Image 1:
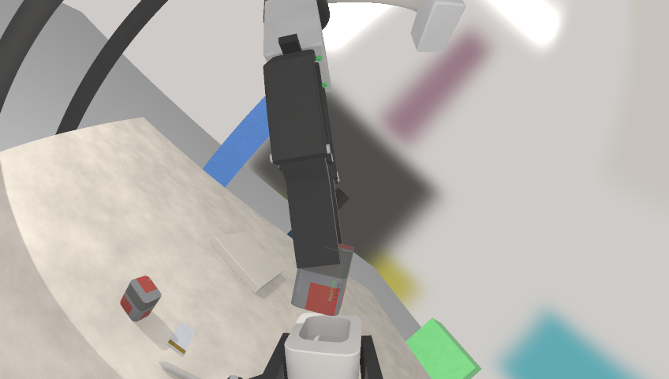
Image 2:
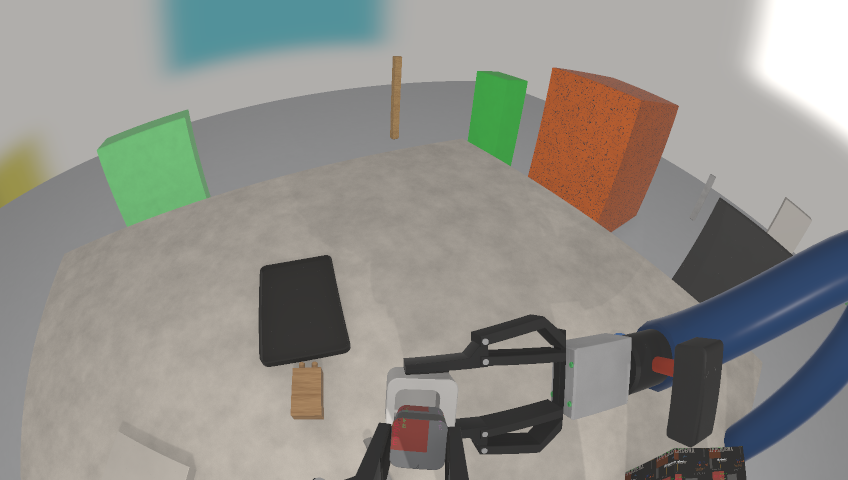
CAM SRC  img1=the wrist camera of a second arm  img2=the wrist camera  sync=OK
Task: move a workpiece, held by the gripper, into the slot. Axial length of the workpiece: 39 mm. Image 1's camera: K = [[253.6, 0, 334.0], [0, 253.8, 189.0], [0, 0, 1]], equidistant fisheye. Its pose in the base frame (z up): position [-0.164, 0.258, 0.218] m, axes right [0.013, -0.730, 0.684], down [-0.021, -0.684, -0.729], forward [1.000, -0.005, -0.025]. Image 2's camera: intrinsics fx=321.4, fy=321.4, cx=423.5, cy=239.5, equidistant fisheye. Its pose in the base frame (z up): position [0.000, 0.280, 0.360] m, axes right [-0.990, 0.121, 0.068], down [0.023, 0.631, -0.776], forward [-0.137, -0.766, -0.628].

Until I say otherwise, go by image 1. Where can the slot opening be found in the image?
(325, 328)
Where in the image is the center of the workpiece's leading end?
(317, 303)
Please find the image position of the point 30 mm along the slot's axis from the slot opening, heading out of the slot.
(325, 287)
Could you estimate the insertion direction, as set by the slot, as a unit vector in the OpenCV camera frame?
[-0.01, 1.00, 0.01]
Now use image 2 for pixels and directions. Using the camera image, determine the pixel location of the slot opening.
(417, 410)
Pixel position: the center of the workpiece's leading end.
(419, 427)
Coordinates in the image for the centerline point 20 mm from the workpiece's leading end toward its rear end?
(418, 435)
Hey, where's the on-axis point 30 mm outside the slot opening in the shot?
(422, 428)
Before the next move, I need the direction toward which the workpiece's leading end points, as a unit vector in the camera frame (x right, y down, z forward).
[0.00, 0.33, 0.94]
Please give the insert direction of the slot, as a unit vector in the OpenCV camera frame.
[-0.12, 0.14, 0.98]
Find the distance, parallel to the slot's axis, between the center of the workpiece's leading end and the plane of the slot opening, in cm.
1.79 cm
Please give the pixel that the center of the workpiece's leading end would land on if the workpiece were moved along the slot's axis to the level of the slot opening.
(416, 416)
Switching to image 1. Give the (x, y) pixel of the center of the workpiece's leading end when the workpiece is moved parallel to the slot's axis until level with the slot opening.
(317, 327)
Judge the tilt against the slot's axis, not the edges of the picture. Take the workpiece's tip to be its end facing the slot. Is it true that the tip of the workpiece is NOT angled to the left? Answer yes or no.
no
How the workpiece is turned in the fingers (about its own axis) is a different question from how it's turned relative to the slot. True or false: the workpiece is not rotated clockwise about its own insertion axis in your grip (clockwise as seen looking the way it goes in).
False
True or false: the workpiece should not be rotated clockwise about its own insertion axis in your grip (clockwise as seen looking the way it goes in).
True
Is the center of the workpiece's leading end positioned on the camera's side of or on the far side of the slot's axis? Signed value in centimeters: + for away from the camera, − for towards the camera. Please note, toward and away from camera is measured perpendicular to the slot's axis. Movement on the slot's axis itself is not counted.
0.08
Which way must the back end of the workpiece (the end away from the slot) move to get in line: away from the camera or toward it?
Toward it
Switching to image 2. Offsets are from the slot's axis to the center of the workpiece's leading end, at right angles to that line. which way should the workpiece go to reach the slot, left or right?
right
